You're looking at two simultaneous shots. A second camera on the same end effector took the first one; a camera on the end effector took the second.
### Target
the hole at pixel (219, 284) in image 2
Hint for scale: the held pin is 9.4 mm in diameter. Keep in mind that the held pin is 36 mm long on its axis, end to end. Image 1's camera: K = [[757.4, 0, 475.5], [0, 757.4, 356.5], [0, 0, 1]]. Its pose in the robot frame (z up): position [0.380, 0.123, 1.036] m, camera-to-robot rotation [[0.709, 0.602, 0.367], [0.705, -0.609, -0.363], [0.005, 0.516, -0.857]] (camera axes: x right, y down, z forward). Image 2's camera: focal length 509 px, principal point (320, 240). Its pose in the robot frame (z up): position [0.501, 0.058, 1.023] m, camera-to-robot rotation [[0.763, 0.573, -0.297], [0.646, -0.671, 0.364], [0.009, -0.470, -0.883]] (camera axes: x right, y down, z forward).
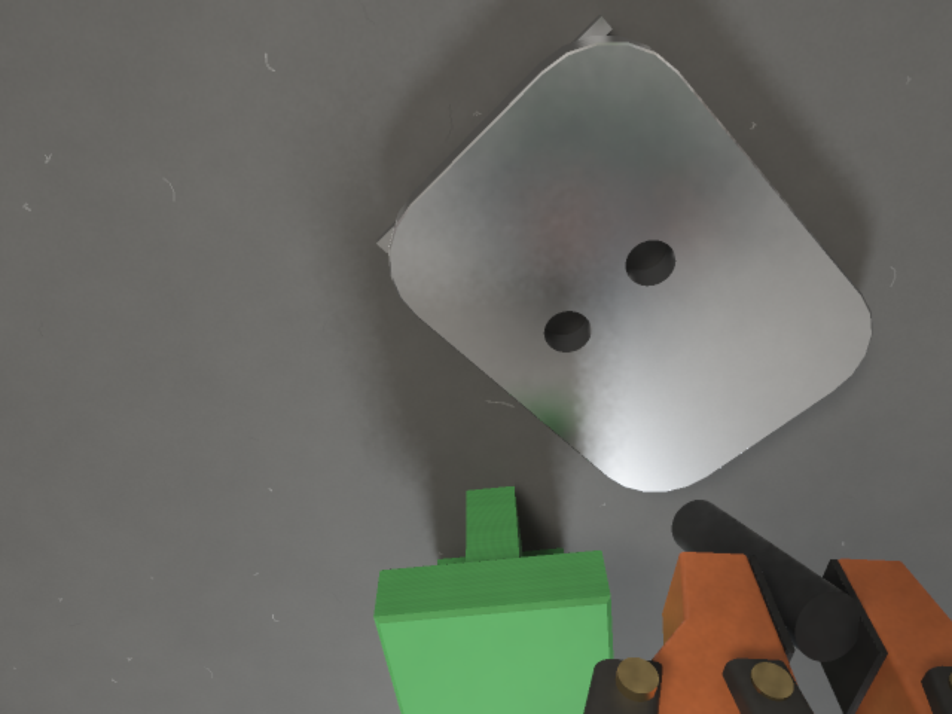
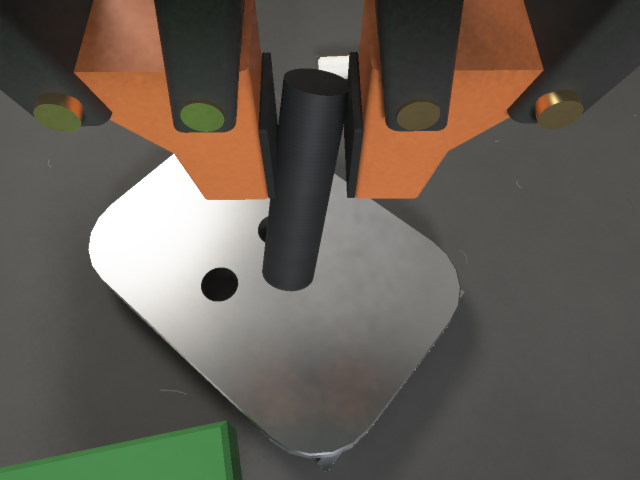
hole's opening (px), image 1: (567, 332)
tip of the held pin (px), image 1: (697, 526)
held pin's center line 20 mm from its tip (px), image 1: (760, 574)
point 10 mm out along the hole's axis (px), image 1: (573, 357)
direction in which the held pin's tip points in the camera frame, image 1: [-0.18, -0.14, 0.97]
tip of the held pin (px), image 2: (288, 272)
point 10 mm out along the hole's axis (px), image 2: (212, 268)
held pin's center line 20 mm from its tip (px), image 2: (302, 179)
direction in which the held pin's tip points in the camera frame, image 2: [-0.15, 0.78, 0.61]
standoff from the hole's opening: 39.8 mm
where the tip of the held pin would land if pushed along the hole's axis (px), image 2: (295, 338)
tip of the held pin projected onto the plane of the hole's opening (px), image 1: (650, 396)

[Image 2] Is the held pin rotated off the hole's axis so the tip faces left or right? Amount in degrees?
15 degrees left

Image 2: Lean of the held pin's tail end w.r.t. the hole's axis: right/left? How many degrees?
15 degrees right

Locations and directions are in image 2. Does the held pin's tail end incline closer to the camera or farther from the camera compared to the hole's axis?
farther

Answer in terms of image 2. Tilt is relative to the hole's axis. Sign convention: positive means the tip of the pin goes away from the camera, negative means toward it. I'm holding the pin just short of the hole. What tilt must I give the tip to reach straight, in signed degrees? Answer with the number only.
20

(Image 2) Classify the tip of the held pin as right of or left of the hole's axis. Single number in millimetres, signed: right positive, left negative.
14.7

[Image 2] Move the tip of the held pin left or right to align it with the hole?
left

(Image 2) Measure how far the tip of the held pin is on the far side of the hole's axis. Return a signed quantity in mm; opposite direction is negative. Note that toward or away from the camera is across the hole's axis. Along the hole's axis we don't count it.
-20.3
